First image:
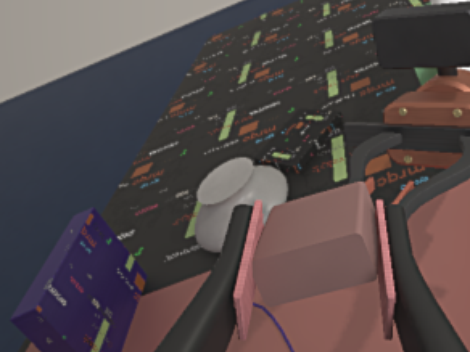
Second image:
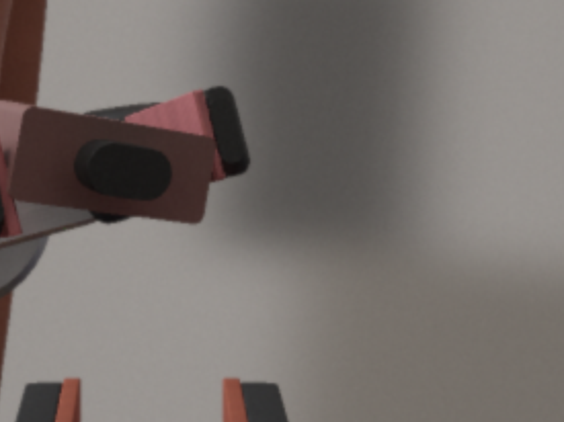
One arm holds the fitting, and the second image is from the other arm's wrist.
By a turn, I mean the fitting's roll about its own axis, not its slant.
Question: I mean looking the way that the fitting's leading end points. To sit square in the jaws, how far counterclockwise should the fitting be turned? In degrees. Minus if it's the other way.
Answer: -21
